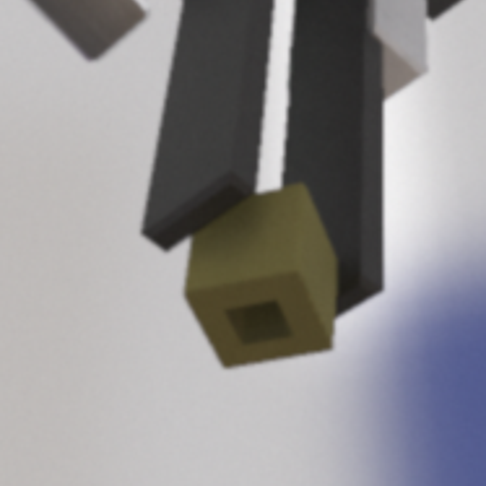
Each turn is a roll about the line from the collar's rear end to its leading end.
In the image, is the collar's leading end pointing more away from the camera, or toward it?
Toward
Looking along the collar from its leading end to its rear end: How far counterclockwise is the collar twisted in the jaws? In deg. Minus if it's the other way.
-25
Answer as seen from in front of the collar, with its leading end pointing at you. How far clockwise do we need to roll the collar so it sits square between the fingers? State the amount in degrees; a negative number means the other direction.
-25
